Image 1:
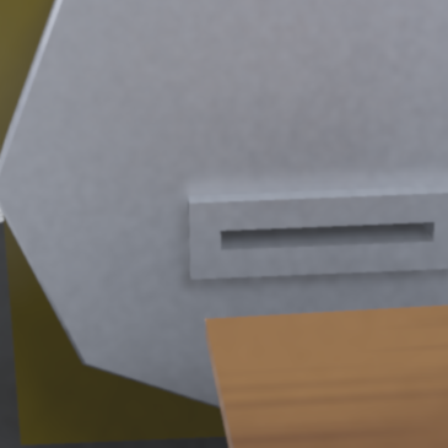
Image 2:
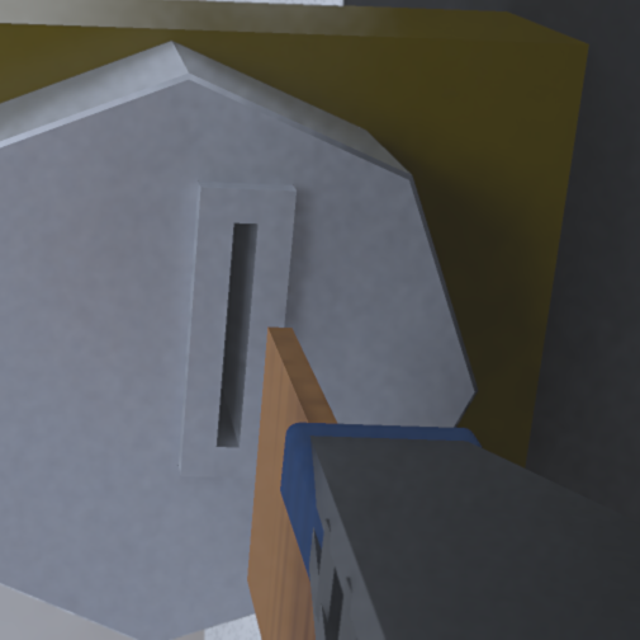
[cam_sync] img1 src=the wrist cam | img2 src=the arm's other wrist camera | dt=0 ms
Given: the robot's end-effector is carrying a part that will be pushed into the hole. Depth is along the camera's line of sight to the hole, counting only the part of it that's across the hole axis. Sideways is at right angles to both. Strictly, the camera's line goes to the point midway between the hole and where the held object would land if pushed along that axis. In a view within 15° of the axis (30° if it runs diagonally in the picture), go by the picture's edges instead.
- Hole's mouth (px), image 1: (327, 236)
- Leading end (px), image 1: (327, 320)
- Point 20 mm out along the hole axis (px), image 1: (357, 305)
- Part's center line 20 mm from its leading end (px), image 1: (370, 415)
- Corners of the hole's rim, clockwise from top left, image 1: (220, 230), (434, 222), (433, 241), (220, 250)
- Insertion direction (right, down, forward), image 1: [-0.02, -0.28, 0.96]
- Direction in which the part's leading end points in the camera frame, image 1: [-0.05, -0.27, 0.96]
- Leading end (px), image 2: (268, 456)
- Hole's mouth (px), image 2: (236, 338)
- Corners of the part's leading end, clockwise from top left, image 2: (267, 326), (291, 327), (270, 580), (246, 579)
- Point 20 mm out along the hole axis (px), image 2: (262, 412)
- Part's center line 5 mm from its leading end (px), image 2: (276, 478)
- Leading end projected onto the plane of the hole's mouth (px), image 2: (239, 368)
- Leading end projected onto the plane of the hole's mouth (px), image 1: (298, 241)
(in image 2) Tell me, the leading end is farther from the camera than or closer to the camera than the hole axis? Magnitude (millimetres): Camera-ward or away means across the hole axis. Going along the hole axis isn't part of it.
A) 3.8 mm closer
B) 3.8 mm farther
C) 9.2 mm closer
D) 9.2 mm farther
B
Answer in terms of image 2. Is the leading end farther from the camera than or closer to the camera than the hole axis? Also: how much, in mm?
Farther, 3.8 mm
